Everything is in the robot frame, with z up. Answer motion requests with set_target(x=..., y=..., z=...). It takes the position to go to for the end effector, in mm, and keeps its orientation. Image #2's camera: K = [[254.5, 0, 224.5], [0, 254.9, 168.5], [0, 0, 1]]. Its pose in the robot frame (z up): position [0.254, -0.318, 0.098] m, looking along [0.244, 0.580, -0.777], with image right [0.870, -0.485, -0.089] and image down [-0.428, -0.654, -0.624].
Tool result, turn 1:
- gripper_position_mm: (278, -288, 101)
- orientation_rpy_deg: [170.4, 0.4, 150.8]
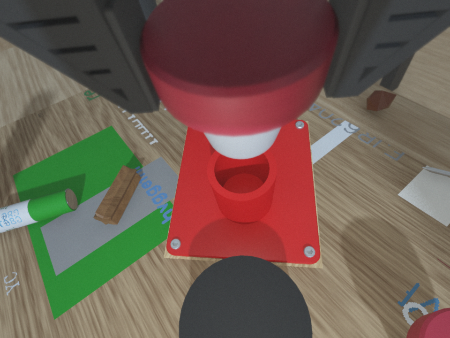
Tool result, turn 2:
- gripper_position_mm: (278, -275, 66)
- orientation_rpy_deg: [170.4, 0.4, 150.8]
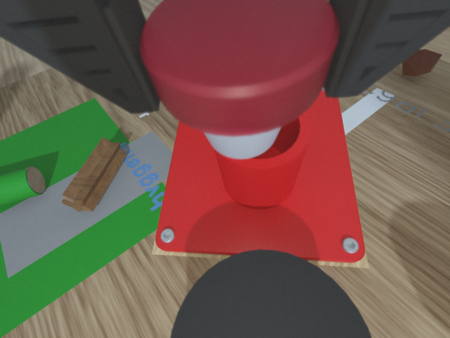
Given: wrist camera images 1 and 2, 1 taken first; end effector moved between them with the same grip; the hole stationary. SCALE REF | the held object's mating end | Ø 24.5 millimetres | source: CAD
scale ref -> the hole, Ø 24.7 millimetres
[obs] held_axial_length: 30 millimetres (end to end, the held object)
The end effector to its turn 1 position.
set_target(x=278, y=-288, z=101)
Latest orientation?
[170.4, 0.4, 150.8]
